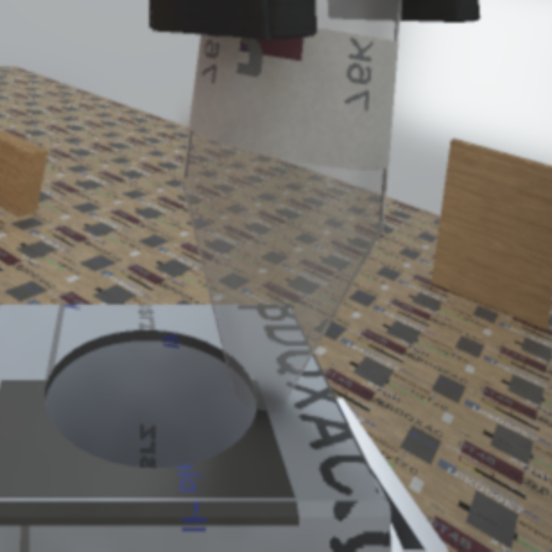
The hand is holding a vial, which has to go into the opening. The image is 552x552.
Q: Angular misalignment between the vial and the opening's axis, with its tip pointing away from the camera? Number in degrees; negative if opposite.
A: -5.1
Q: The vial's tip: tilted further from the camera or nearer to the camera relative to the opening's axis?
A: Nearer
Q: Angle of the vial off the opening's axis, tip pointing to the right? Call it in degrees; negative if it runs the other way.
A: -8.2
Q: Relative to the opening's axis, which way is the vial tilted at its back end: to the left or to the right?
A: Right
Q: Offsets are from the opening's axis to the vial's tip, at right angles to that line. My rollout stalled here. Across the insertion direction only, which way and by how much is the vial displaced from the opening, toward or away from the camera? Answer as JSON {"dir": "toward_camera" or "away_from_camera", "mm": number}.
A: {"dir": "toward_camera", "mm": 1}
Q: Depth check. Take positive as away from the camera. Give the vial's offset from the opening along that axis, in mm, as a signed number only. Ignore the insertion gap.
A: -1
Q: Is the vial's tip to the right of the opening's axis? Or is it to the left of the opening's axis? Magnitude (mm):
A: 15 mm right
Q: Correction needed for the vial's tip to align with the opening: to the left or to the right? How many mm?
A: 15 mm left
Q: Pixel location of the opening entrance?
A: x=150, y=387
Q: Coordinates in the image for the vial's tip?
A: x=258, y=395
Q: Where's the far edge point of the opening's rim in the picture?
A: x=156, y=330
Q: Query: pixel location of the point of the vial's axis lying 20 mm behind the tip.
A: x=274, y=239
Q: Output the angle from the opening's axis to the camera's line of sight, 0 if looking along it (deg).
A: 58.9
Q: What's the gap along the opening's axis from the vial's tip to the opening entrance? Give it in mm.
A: 1 mm
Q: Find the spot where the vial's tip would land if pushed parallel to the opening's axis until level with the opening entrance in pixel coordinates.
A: x=258, y=400
